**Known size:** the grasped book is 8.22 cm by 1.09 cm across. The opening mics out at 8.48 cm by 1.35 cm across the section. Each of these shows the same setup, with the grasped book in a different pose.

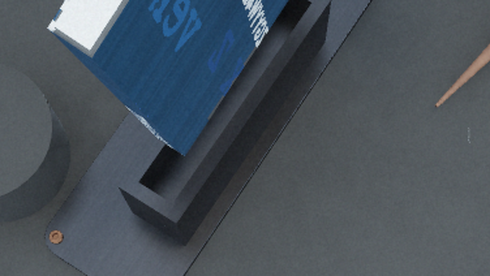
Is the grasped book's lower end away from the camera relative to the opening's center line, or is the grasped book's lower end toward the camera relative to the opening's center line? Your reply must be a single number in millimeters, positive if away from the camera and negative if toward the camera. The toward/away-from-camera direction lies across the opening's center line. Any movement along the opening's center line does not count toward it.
8.6
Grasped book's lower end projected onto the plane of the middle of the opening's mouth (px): (245, 65)
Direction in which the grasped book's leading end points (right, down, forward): [0.10, -0.01, 0.99]

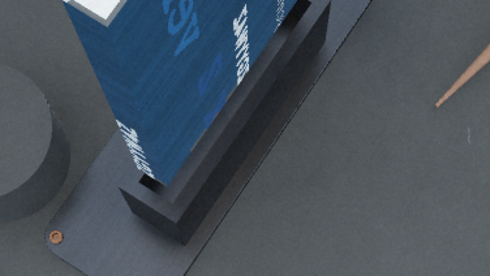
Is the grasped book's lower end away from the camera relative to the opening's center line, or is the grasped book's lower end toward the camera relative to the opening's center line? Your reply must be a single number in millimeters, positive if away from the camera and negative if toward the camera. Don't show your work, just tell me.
0.0
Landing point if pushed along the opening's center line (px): (226, 90)
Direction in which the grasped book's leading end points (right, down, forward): [0.01, 0.16, 0.99]

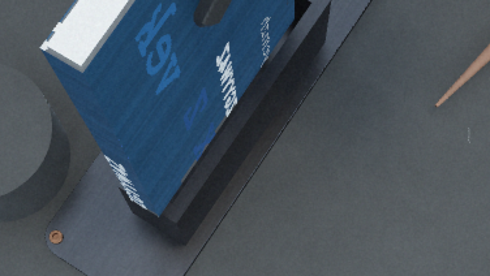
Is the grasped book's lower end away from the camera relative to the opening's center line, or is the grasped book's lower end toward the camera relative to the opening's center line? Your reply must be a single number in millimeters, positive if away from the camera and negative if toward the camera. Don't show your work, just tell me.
-6.1
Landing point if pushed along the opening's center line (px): (214, 109)
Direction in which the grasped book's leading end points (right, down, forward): [0.04, 0.18, 0.98]
